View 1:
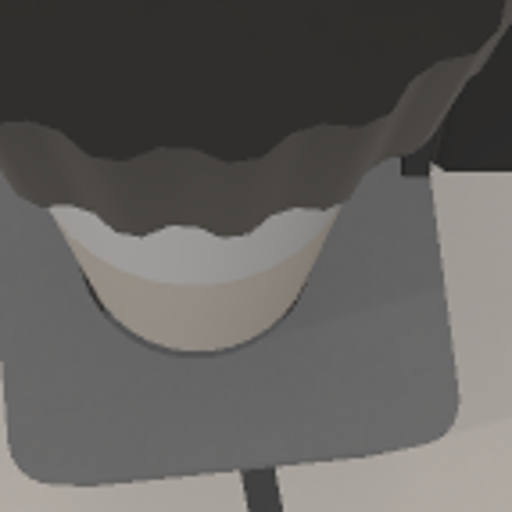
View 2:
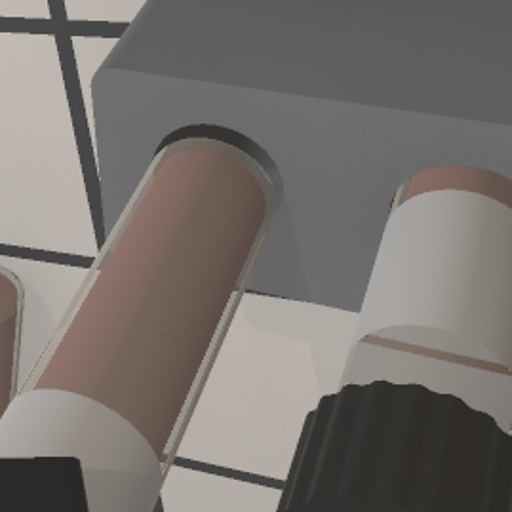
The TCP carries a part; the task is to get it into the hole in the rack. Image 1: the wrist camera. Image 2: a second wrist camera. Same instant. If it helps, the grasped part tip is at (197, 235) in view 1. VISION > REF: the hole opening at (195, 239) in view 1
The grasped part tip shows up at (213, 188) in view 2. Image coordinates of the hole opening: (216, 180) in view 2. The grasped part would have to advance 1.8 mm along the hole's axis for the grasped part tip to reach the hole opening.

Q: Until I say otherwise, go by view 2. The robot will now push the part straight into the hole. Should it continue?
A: Yes. It's lined up and straight, so slide it straight in.
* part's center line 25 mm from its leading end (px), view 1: (196, 184)
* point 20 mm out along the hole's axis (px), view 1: (196, 201)
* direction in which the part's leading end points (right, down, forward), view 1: [0.01, 0.19, 0.98]
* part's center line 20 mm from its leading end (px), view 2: (167, 280)
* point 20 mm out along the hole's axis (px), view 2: (171, 270)
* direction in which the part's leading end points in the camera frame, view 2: [0.42, -0.52, 0.74]
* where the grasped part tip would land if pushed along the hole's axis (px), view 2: (217, 181)
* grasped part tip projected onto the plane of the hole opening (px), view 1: (197, 238)
